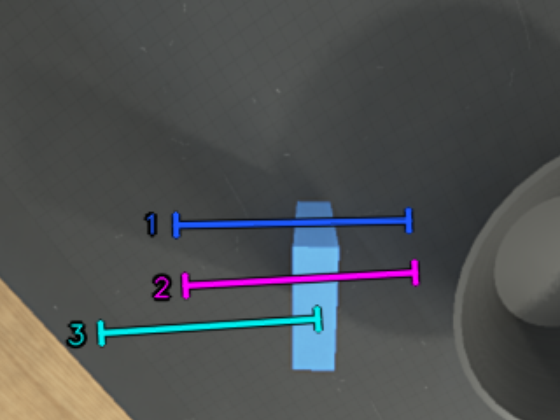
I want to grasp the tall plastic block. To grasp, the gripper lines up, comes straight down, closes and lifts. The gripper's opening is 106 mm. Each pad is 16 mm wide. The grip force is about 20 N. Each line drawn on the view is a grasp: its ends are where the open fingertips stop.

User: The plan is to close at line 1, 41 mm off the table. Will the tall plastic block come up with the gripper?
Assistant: Yes.
